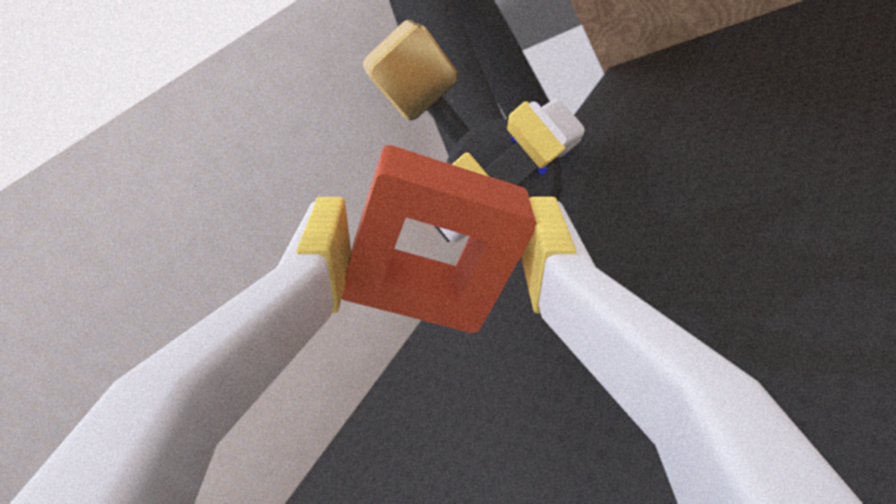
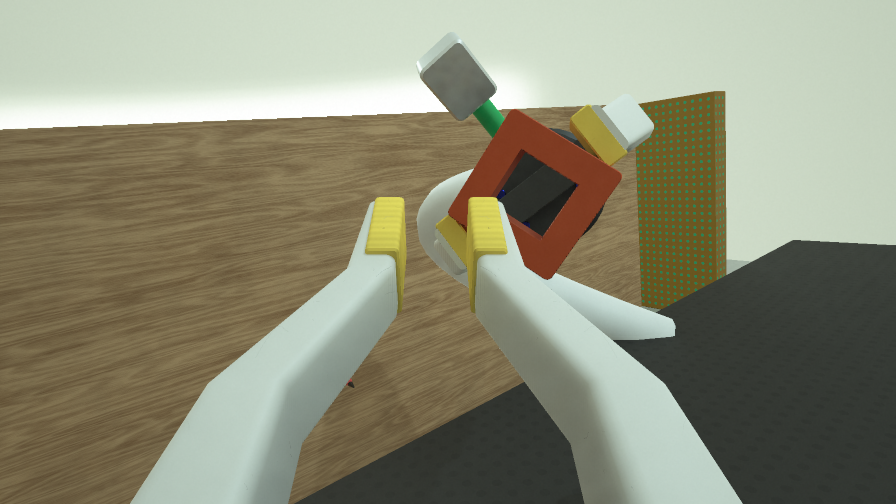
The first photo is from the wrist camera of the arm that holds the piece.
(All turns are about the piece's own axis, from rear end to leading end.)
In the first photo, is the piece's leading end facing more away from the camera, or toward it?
Away
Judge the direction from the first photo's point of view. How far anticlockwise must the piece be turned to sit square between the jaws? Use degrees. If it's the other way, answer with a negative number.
+19
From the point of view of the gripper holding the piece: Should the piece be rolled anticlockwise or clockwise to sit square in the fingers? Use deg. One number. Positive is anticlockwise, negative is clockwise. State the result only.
+19
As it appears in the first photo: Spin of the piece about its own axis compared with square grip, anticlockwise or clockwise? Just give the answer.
Clockwise
